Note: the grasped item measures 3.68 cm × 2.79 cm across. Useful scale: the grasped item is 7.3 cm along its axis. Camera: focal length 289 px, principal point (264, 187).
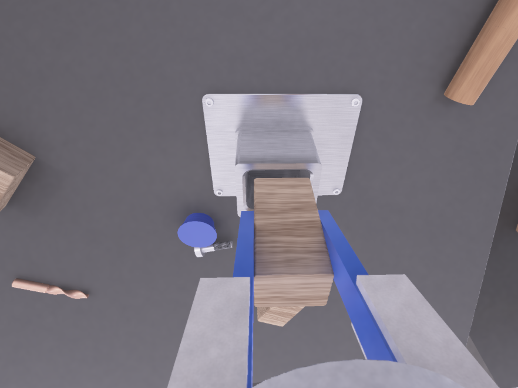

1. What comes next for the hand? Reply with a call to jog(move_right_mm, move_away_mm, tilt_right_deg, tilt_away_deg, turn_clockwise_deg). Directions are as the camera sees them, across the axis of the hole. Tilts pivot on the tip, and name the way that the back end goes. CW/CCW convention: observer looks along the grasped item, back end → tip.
jog(-2.4, 1.2, 0, 0, 0)

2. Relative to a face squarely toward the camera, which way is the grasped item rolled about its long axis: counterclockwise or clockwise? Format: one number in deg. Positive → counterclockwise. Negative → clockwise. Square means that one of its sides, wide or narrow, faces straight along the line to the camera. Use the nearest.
-7.7

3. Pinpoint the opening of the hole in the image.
(277, 192)

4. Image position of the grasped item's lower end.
(281, 194)

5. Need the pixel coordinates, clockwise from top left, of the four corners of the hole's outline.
(244, 172), (311, 171), (306, 210), (246, 211)

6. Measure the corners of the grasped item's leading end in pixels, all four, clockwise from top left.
(253, 178), (310, 177), (306, 209), (254, 209)

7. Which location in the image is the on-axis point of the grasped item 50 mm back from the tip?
(287, 253)

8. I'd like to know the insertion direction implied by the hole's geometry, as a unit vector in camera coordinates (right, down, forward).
[-0.03, -0.62, 0.78]

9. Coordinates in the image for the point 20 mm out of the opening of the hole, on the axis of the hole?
(279, 212)

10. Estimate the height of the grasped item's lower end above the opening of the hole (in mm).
4.0 mm

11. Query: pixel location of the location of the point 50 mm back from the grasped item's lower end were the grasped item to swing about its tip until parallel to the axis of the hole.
(287, 253)

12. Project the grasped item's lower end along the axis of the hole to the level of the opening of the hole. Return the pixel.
(280, 190)

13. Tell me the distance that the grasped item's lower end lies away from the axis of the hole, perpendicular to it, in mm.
2.7 mm
